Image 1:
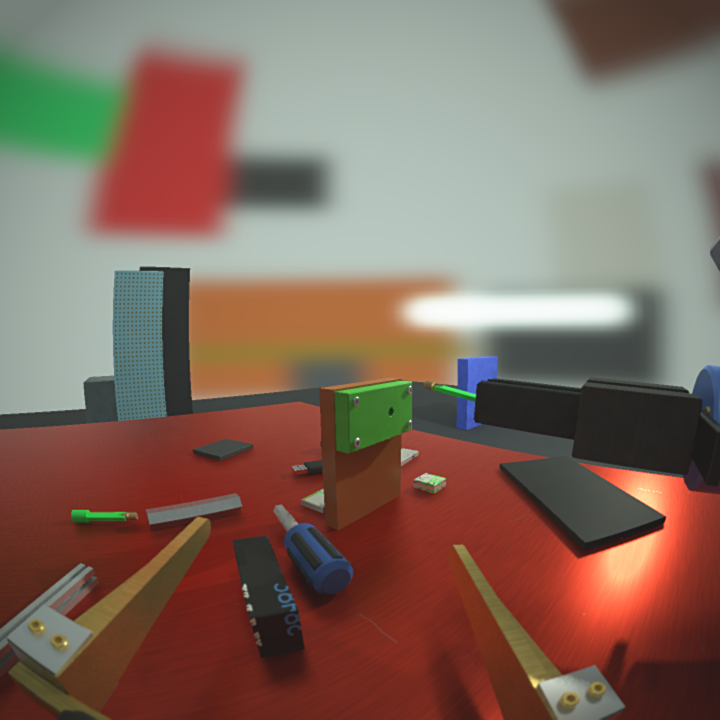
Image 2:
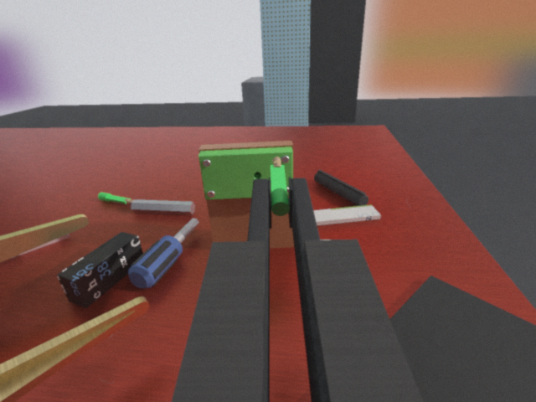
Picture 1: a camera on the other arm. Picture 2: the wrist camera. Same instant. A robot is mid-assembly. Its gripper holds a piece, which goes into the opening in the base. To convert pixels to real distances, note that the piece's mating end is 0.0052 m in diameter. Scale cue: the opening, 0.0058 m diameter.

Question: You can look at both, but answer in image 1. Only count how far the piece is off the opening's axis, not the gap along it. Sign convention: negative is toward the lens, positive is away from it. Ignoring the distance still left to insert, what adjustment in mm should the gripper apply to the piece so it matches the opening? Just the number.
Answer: -10.1
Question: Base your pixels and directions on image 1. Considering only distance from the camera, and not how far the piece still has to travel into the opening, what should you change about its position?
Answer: Move it closer to the camera
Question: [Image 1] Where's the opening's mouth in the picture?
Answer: (391, 411)
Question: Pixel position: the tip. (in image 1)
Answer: (426, 384)
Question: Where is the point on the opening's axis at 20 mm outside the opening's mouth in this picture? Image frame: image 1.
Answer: (417, 415)
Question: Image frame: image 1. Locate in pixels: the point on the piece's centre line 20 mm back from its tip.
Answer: (452, 391)
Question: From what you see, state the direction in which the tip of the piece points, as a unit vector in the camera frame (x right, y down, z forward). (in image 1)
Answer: [-0.74, -0.20, 0.65]
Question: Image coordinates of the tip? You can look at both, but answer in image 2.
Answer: (276, 160)
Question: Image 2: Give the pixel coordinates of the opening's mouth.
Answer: (257, 175)
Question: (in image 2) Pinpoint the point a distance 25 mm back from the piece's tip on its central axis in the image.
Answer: (278, 181)
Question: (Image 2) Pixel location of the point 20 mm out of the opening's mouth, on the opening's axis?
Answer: (257, 187)
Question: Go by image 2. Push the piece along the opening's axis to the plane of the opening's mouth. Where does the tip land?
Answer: (275, 151)
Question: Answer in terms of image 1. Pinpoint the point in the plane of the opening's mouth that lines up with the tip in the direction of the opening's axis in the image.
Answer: (403, 382)
